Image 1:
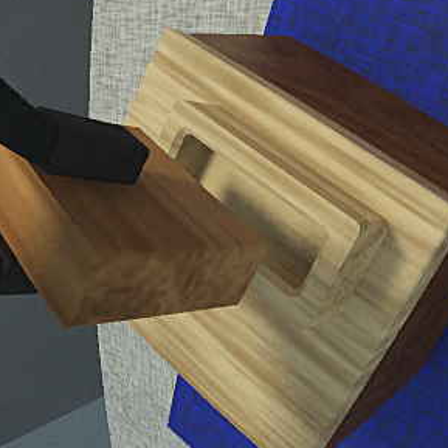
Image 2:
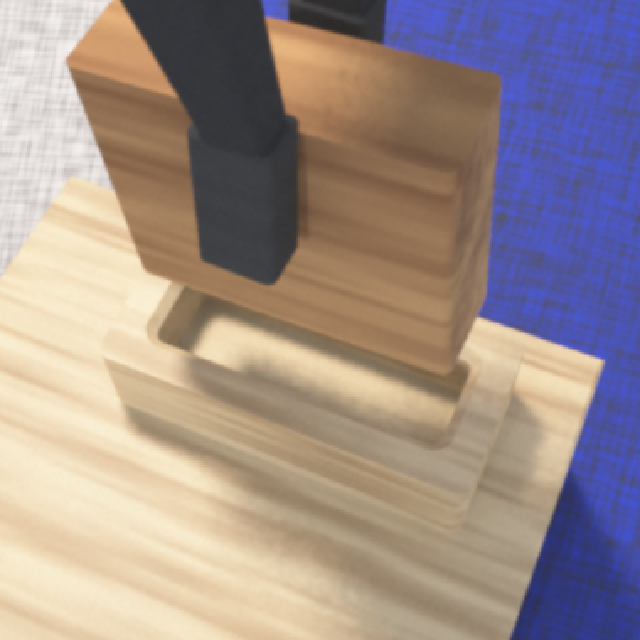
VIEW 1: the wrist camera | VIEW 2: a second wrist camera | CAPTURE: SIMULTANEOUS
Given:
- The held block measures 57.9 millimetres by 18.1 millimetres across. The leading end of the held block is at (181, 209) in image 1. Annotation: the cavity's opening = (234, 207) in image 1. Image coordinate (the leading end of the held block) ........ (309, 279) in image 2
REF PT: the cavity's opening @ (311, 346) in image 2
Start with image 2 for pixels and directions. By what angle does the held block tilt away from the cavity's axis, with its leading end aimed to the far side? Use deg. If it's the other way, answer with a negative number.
-3
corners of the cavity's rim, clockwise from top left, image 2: (195, 258), (474, 358), (440, 443), (151, 333)
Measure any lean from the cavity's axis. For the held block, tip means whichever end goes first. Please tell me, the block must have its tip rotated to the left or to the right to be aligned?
To the left.
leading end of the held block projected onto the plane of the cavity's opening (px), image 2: (312, 346)
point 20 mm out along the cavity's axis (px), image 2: (308, 288)
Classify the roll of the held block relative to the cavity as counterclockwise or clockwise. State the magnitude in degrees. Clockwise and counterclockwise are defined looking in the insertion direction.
1 degree clockwise
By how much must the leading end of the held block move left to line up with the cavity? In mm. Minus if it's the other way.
0
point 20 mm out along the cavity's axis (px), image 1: (188, 208)
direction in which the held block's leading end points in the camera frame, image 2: [0.11, 0.55, 0.83]
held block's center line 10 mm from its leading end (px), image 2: (303, 244)
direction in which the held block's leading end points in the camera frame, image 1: [0.47, 0.04, 0.88]
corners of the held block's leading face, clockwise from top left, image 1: (136, 125), (269, 246), (236, 308), (112, 180)
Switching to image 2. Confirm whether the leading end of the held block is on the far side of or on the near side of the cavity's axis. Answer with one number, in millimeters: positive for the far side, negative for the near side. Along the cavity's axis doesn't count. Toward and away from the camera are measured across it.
0
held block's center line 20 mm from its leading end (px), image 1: (120, 207)
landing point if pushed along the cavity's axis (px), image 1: (234, 207)
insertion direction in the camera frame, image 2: [0.04, 0.52, 0.86]
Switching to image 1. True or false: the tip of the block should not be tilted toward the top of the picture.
False
